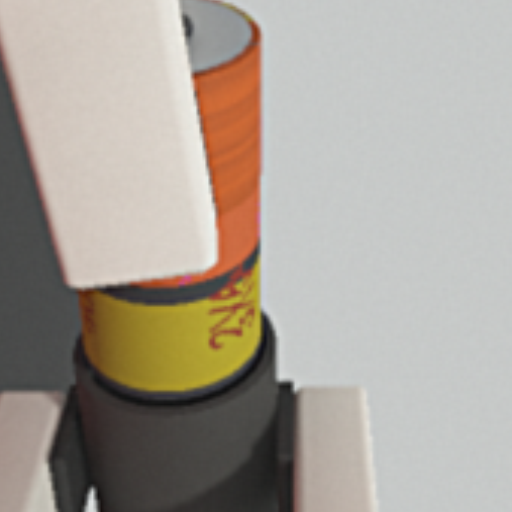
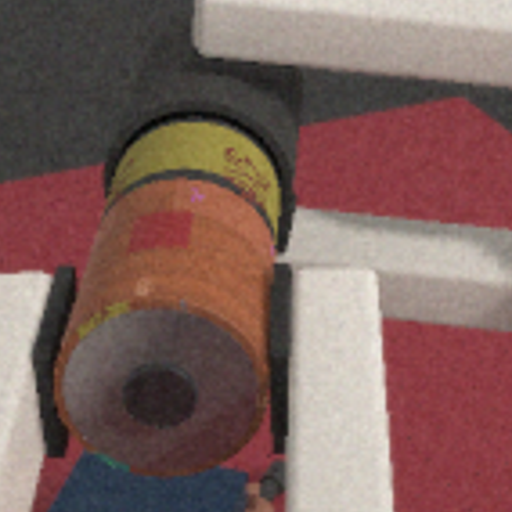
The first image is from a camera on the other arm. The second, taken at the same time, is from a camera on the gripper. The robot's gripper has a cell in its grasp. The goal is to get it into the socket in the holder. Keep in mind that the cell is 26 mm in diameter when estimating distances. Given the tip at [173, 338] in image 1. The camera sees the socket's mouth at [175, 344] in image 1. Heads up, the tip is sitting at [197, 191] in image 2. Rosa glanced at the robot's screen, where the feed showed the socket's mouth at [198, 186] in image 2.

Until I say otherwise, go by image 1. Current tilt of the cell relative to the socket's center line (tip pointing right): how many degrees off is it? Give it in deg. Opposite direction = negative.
-2
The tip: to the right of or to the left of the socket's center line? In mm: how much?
Left, 0.3 mm
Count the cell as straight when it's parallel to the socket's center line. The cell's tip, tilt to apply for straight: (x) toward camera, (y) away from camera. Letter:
x
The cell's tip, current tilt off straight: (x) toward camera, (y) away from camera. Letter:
y
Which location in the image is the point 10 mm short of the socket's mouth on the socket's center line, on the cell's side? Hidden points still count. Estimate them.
[170, 290]
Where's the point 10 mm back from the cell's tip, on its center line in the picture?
[170, 286]
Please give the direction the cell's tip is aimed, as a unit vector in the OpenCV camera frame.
[-0.03, 0.84, 0.53]
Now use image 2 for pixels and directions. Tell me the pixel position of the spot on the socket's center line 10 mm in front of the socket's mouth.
[190, 220]
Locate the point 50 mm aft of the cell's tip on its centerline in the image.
[161, 392]
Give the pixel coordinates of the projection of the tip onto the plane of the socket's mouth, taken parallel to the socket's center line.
[198, 187]
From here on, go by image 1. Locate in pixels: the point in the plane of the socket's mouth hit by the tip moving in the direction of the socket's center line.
[174, 344]
